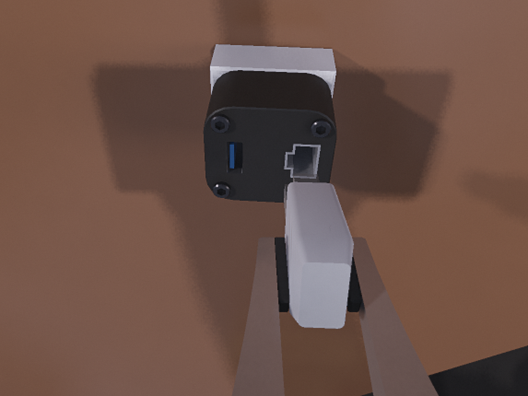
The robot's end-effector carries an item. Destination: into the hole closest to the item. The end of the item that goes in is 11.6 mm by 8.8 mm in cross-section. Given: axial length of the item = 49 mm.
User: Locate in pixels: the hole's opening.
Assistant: (305, 161)
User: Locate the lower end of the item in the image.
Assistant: (304, 192)
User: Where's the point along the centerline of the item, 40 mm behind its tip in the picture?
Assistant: (318, 270)
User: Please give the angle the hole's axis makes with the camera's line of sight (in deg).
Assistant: 37.2°
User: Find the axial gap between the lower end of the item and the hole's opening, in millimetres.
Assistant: 22.7 mm
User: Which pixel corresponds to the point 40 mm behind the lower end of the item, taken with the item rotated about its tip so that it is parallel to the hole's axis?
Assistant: (309, 315)
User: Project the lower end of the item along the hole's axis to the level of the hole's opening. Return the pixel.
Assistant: (301, 145)
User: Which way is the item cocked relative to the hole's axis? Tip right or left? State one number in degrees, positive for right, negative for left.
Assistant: -3.2
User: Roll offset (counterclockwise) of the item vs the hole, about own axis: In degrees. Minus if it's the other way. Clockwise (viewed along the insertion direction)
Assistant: 0.7
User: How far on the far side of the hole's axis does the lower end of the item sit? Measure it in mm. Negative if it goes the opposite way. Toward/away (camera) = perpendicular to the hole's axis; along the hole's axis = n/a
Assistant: -6.3
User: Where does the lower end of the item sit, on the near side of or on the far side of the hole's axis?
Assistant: near side
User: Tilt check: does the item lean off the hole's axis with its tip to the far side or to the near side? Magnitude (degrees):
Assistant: far side, 18.0°
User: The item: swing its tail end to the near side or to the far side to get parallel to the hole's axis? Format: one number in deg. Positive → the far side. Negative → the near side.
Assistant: 18.0
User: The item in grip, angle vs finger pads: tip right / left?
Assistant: right
